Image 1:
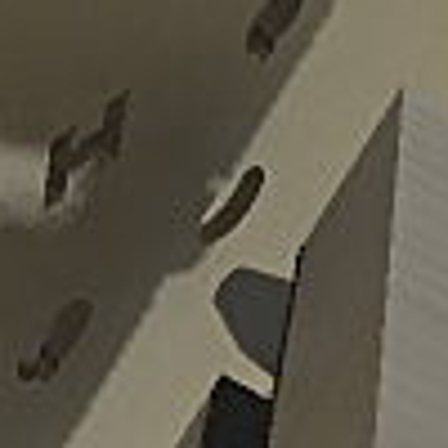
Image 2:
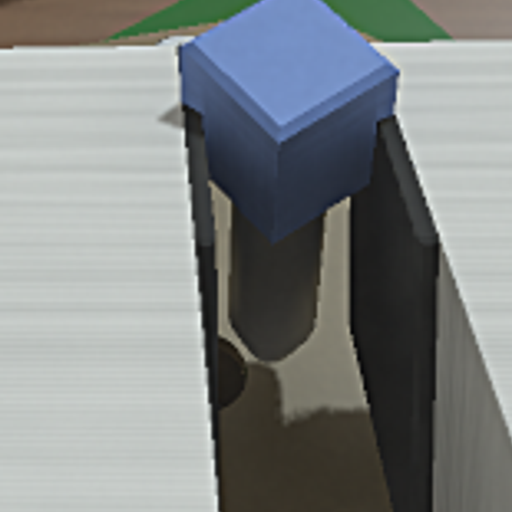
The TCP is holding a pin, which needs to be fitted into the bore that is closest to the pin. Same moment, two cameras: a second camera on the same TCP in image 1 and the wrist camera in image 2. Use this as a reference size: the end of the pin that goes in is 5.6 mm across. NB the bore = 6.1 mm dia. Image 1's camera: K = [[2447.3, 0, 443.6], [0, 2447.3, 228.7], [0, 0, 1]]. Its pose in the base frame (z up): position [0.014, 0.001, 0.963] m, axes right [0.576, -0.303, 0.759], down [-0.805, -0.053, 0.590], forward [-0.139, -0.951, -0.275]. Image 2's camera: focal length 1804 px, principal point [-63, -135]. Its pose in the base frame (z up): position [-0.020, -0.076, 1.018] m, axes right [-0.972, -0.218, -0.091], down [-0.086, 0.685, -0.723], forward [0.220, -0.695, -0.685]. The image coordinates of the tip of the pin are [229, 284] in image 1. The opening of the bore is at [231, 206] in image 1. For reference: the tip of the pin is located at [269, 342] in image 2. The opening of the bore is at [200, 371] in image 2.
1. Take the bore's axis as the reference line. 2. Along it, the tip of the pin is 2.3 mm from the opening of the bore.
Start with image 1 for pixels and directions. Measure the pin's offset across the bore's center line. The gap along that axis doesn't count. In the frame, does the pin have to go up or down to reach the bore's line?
It has to go up in the frame.
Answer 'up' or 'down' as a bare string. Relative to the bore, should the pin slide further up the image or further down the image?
up
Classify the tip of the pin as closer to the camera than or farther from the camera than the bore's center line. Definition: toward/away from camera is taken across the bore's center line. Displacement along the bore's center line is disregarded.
Farther
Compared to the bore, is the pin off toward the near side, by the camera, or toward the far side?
Toward the far side, 2.3 mm.
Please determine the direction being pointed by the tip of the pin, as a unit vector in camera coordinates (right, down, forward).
[-0.76, -0.59, 0.28]
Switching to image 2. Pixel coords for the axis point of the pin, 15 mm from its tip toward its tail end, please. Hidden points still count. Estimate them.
[278, 206]
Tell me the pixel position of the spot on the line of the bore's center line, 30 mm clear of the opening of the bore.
[205, 80]
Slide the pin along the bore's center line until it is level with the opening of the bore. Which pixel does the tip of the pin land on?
[268, 361]
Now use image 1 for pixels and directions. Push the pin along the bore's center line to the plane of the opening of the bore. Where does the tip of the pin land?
[201, 262]
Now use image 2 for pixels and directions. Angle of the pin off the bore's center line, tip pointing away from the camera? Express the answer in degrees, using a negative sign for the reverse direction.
0
